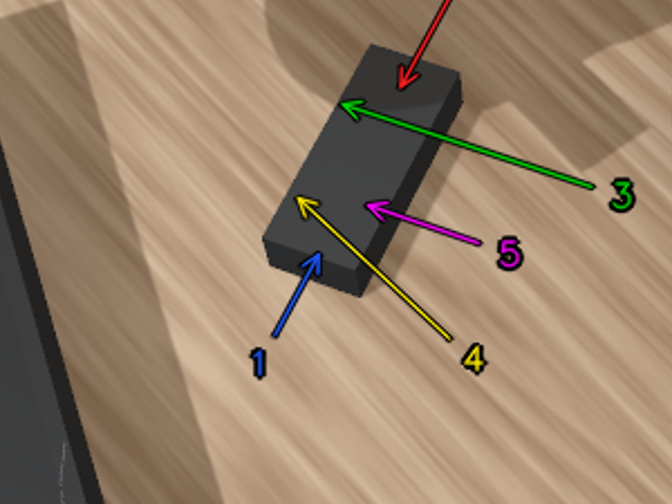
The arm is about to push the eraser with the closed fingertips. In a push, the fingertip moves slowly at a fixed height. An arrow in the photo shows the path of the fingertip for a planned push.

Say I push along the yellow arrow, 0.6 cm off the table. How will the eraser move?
It slides, and turns clockwise by about 45° (seen from above).
